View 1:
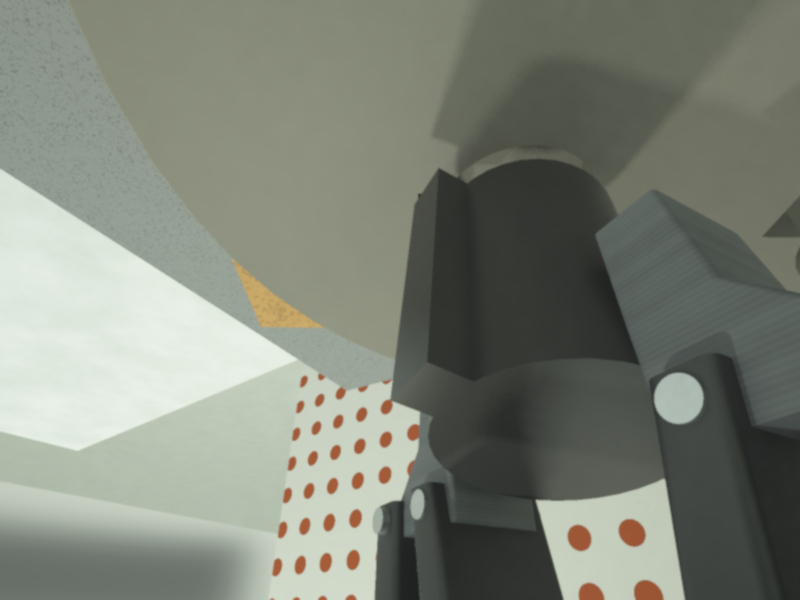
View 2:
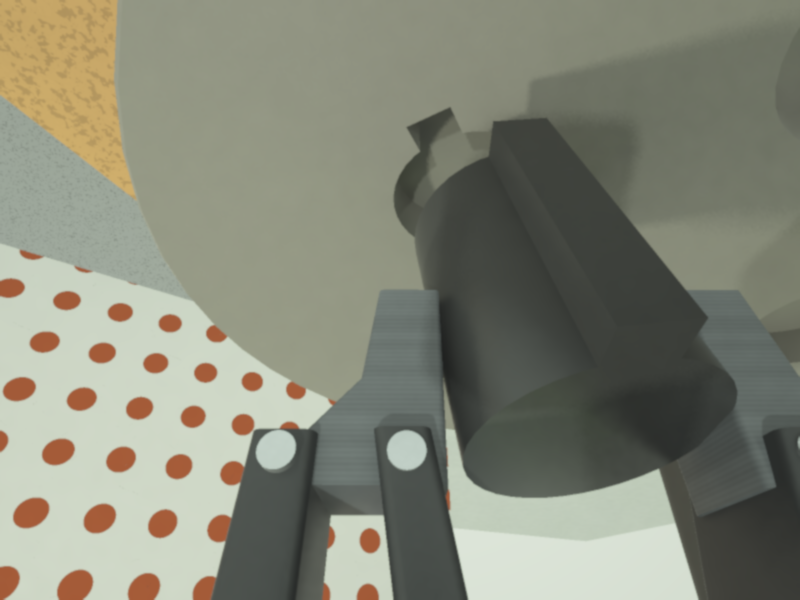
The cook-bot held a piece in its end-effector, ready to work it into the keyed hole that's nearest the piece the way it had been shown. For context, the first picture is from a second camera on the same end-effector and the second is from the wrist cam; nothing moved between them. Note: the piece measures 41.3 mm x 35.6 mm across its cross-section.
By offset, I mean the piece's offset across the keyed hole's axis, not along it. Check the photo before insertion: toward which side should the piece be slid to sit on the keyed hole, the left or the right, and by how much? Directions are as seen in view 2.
The left, 5.3 mm

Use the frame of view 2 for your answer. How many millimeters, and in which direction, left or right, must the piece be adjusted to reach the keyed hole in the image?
5.3 mm, left

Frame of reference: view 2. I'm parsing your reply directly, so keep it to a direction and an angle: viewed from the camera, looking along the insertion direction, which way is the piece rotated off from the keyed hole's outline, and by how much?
clockwise 27°

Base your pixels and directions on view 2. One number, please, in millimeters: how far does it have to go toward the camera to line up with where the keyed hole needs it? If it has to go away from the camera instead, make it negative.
-3.3 mm

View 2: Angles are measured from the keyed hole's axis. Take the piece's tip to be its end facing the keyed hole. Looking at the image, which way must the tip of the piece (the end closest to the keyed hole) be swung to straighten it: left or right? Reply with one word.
right

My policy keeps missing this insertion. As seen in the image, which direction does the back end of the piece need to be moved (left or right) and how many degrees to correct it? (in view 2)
Left, 9 degrees

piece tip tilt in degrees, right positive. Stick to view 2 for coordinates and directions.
-9

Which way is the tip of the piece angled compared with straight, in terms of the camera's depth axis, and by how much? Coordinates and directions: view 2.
Away from the camera, 7°

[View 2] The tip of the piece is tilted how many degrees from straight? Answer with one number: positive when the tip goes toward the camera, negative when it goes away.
-7°

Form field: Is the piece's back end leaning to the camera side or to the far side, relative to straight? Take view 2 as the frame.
The back end leans 7° to the camera side.
